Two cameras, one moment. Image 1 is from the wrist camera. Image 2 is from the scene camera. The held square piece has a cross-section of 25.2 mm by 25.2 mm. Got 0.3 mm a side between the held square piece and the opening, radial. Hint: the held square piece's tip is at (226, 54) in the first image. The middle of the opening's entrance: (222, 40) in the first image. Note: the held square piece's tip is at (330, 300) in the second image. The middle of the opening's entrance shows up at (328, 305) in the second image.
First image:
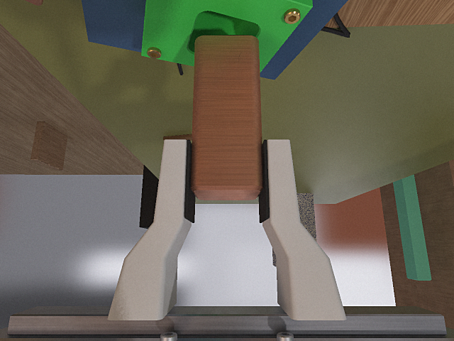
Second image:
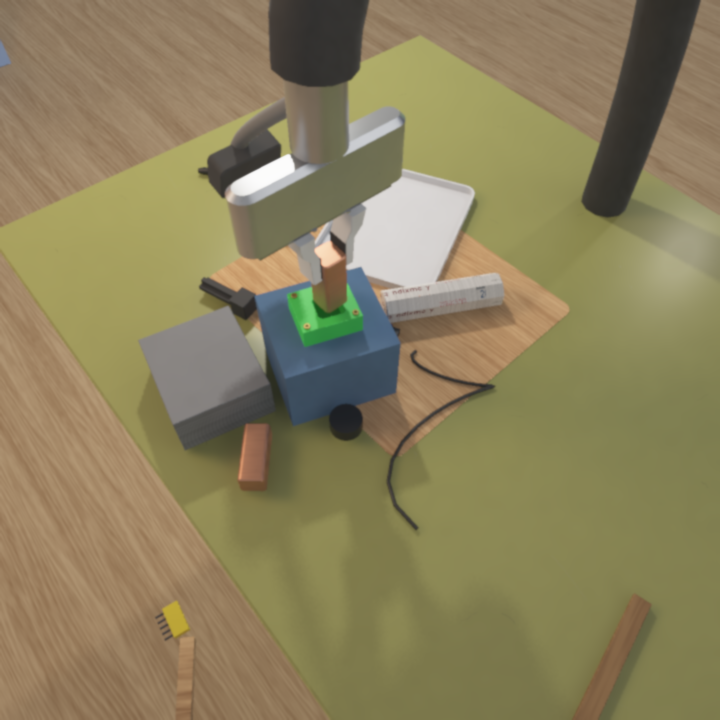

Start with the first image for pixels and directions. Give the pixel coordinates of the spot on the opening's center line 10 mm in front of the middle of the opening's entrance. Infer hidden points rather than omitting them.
(222, 60)

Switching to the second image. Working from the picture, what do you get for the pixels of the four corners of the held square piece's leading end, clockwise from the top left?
(312, 298), (332, 287), (347, 301), (328, 313)

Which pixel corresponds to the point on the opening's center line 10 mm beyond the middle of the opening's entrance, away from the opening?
(328, 298)

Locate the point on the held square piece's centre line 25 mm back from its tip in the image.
(329, 281)

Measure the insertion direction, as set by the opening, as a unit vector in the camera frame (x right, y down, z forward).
[0.00, 0.58, 0.82]

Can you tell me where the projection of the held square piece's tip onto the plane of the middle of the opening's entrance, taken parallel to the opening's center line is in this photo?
(330, 304)

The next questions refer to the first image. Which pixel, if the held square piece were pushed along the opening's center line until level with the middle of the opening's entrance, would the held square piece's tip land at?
(226, 40)

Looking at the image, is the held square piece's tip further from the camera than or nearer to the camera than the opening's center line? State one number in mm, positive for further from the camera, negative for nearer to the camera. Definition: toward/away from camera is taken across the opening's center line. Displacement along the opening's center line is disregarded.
+0.2

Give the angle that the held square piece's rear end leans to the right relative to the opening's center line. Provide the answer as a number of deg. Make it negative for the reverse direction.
0

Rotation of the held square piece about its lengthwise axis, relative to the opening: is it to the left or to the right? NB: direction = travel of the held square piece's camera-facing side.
left

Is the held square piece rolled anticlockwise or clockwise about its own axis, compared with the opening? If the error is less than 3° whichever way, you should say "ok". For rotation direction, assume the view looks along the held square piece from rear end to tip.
anticlockwise
